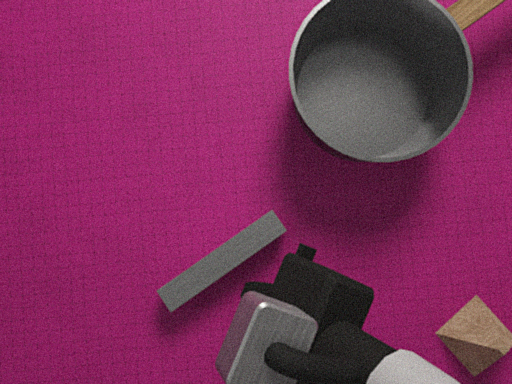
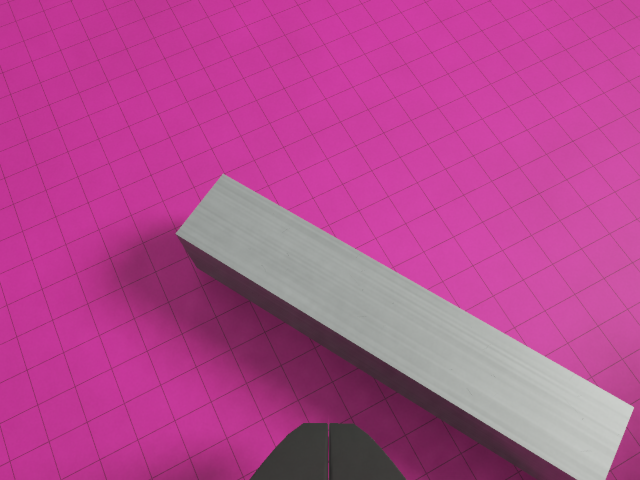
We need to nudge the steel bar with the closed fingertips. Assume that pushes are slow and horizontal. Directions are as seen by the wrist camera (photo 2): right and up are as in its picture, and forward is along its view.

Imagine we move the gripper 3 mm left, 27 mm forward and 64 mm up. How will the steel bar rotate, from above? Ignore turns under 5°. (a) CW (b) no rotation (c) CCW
a

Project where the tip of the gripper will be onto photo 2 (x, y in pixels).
[315, 187]

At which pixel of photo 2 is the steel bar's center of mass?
[384, 327]
